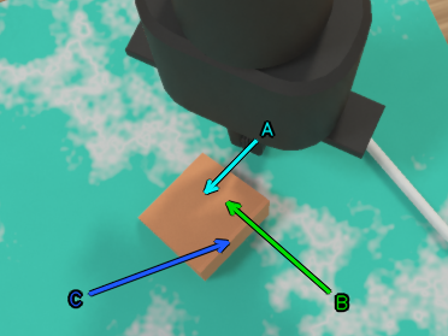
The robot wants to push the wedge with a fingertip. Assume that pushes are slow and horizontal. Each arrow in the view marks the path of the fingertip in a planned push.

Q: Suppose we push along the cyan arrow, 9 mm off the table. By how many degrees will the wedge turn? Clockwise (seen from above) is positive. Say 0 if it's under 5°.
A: -27
